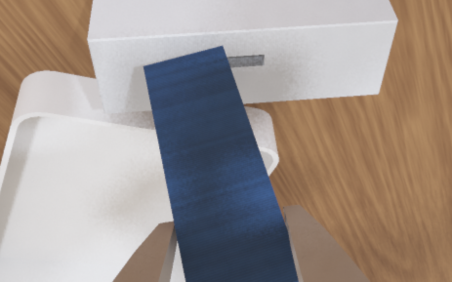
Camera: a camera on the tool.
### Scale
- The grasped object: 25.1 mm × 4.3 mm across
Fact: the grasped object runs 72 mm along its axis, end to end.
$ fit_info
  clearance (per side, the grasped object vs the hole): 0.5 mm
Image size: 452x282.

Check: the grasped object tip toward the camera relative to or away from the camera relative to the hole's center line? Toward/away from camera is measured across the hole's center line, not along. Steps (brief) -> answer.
Tip at (184, 59), hole at (225, 62)
Gap along the axis ≈ 6.9 mm
Pushed straight in, it lands at (183, 43)
Its miss has a component of 22.2 px toward the camera
Scale that way ≈ 2.12 px/mm
Offset = 22.2 / 2.12 = 10.5 mm
So: Toward
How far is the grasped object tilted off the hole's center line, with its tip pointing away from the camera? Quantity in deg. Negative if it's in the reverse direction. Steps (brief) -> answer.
If it were straight, the grasped object would be seen about 47° from end-on
It's seen about 48° from end-on
Its tail end leans 48 - 47 = 1° away from the camera, so its tip points toward the camera
So: -1
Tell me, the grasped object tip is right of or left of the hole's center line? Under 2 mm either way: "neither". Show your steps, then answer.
Tip at (184, 59), hole at (225, 62)
Gap along the axis ≈ 6.9 mm
Pushed straight in, it lands at (183, 43)
Its miss has a component of 39.9 px left
Scale that way ≈ 3.08 px/mm
Offset = 39.9 / 3.08 = 13.0 mm
So: Left
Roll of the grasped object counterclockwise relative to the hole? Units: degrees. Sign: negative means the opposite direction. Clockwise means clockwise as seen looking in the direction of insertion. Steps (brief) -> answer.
Across its tip, its midline runs from (144, 70) to (223, 49)
Matched to the hole, that would run from (143, 67) to (223, 52)
So it's rolled about 6° counterclockwise
So: 6
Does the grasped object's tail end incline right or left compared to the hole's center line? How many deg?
10° right
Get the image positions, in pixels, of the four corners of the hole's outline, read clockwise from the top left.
(185, 59), (264, 54), (263, 65), (186, 70)
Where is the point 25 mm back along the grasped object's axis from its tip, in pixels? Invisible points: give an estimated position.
(202, 125)
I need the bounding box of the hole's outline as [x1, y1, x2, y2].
[185, 54, 264, 70]
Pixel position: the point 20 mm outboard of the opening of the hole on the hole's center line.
(230, 111)
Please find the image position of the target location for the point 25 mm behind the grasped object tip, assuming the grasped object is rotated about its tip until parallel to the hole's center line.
(186, 126)
